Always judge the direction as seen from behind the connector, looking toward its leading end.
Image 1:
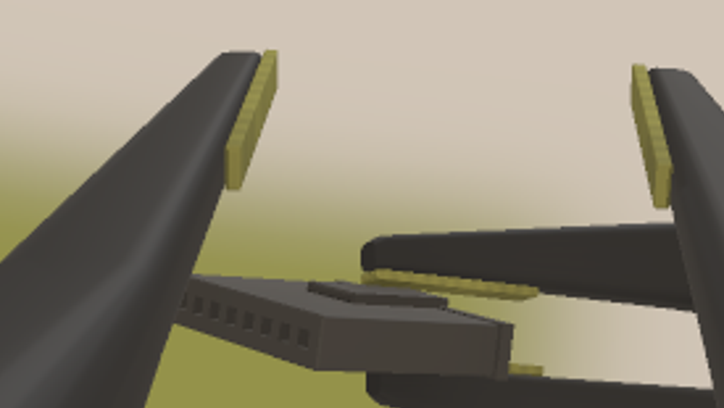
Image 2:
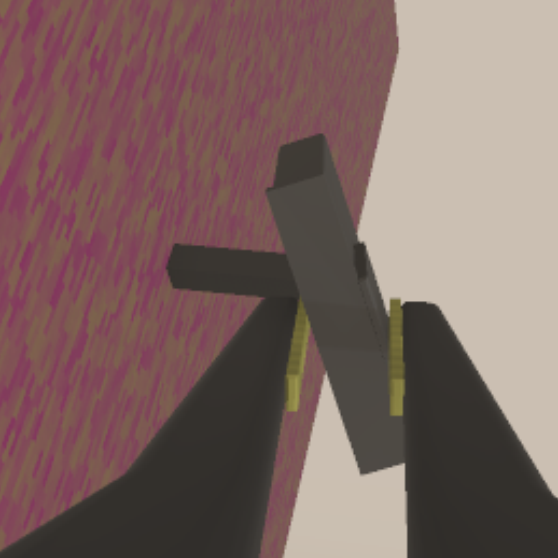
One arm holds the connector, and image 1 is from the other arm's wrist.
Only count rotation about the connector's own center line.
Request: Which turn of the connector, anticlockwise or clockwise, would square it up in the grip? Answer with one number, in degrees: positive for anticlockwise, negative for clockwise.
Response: -19.2

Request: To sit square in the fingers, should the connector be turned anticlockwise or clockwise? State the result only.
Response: Clockwise
